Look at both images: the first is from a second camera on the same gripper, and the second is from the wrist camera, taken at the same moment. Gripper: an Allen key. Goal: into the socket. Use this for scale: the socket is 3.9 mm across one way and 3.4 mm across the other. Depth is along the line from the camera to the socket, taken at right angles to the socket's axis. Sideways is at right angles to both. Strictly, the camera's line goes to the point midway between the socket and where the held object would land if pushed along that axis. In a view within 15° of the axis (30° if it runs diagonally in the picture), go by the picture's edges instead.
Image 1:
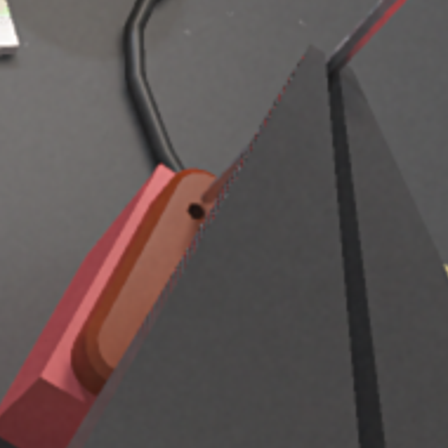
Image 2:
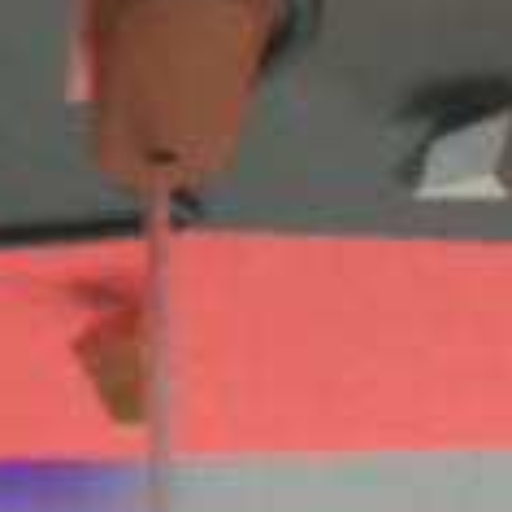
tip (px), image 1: (206, 199)
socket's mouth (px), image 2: (162, 157)
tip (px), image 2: (157, 183)
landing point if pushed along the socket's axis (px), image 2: (157, 166)
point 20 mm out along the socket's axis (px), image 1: (235, 170)
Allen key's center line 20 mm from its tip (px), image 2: (158, 352)
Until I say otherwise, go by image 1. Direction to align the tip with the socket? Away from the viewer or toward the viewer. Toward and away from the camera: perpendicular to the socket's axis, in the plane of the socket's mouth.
toward
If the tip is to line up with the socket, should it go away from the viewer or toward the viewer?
toward
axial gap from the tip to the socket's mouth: 2.1 mm
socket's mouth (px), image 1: (196, 211)
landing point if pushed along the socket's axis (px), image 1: (202, 202)
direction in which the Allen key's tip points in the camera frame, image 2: [-0.01, -0.98, 0.21]
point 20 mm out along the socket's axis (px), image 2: (163, 328)
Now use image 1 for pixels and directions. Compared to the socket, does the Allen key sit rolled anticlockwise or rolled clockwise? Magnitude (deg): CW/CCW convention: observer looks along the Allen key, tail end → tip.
Hard to tell from this view: somewhere between 29.0° clockwise and 16.0° anticlockwise. I'd look again from closer, or from another side.
